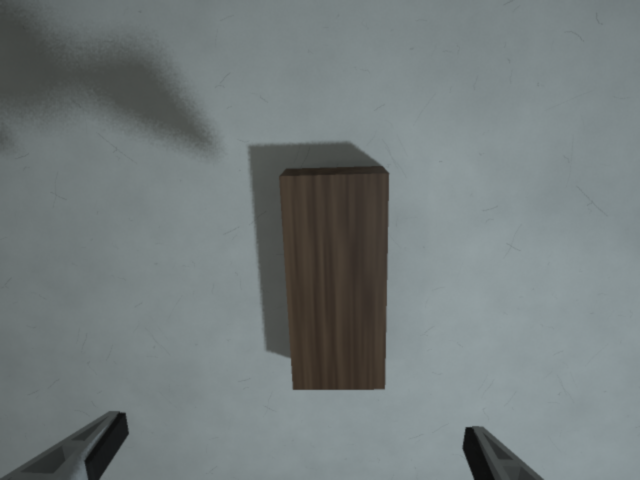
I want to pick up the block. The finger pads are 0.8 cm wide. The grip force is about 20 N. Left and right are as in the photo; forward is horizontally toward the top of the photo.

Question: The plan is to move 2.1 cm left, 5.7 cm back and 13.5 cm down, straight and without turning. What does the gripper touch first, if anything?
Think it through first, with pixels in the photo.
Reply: Path of the gripper's tip: (293, 429) to (285, 343)
Height above the table: 15.5 cm to 2.0 cm
After 13.6 cm, a finger hits the block at (365, 344).
Answer: The block

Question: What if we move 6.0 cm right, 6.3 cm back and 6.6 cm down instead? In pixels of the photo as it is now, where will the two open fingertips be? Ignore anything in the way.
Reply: (332, 430) and (532, 438)

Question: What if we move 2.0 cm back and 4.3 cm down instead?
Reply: (187, 383) and (425, 393)

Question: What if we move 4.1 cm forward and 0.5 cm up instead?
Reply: (95, 303) and (487, 316)
